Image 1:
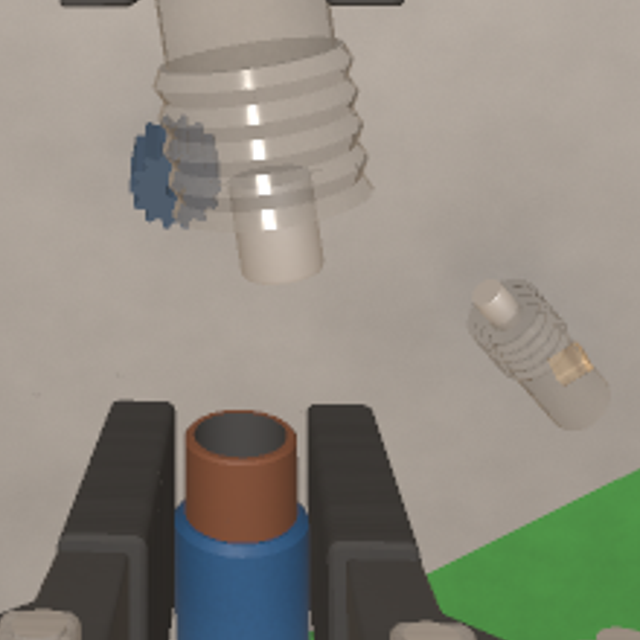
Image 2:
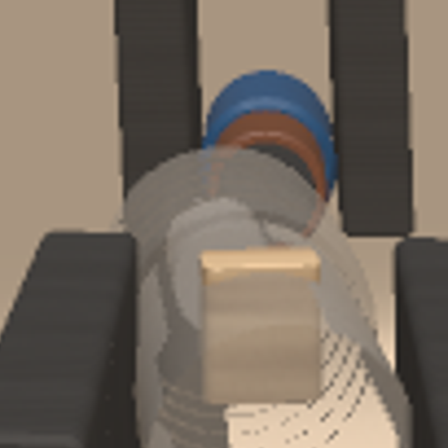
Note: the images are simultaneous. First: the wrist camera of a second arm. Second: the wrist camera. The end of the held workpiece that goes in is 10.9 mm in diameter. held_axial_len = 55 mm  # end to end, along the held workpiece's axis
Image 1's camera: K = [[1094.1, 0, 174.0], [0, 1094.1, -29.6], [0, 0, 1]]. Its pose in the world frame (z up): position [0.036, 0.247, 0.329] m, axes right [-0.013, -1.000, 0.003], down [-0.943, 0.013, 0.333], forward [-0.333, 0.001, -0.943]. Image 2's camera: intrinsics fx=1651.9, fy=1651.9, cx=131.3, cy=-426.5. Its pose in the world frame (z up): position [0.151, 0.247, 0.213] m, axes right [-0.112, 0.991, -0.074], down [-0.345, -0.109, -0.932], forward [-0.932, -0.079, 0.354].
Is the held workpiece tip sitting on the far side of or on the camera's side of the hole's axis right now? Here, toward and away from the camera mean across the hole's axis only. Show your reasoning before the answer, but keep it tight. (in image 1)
Image 1: leading end at (283, 269), hole at (240, 434)
Image 2: leading end at (213, 244), hole at (267, 192)
Let g be the gap along the axis, d the offset away from image 1's camera, and s the offset to the right in image 1
s ≈ 5.8 mm
In image 1 it looks 19.7 mm out along the axis: 0.9 g + 0.44 d - 0.01 s = 19.7
In image 2 it looks 5.7 mm out along the axis: 0.28 g + 0.96 d + 0.05 s = 5.7
Solving: g = 22.4 mm, d = -0.9 mm
Final answer: camera's side

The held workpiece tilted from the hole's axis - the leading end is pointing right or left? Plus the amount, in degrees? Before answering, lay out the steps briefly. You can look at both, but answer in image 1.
Leading end at (283, 269)
30 mm back along its center line: (248, 43)
If it were straight, that would be at (281, 40)
The difference has a component of 32.8 px left
At about 7.81 px/mm, that's 32.8 / 7.81 = 4.2 mm
Its back end leans asin(4.2 / 30) = 8° that way, so its leading end points right
Final answer: right, 8 degrees
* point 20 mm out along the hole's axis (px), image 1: (238, 286)
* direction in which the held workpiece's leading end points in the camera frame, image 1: [0.15, 0.99, 0.05]
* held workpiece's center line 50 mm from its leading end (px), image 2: (276, 440)
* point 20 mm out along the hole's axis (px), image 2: (266, 245)
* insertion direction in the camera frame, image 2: [0.09, 0.07, 0.99]
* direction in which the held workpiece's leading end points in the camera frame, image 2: [-0.05, 0.09, 0.99]
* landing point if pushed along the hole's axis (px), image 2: (220, 185)
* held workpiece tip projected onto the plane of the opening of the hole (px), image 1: (284, 438)
